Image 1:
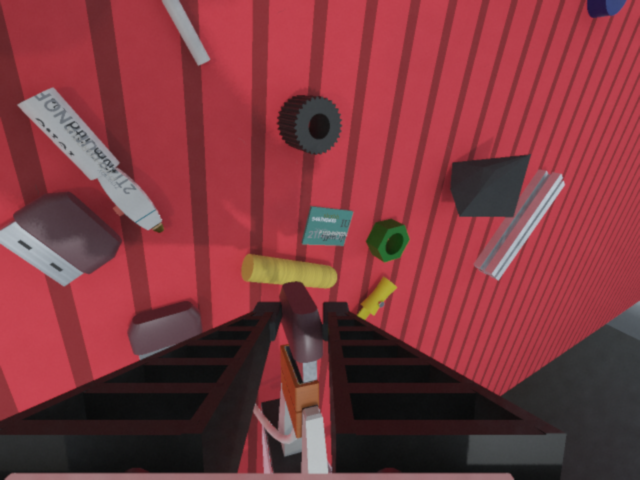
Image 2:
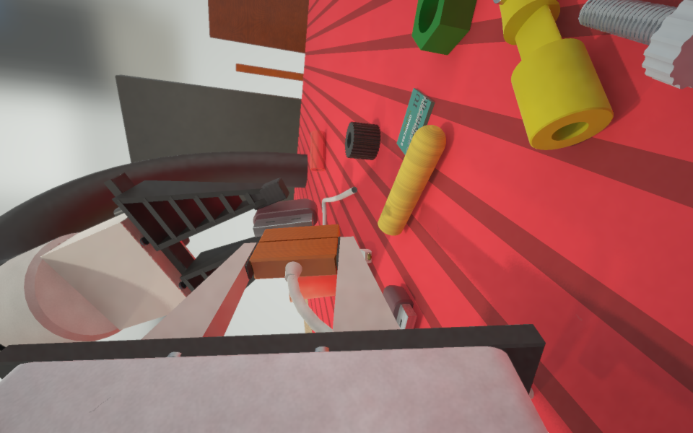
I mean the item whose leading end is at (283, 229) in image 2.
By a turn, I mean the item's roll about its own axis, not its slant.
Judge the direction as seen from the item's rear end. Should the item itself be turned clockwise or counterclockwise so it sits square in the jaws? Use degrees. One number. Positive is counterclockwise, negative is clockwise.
-17.6

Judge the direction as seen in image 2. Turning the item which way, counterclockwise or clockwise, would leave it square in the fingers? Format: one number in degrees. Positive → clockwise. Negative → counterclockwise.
-17.6
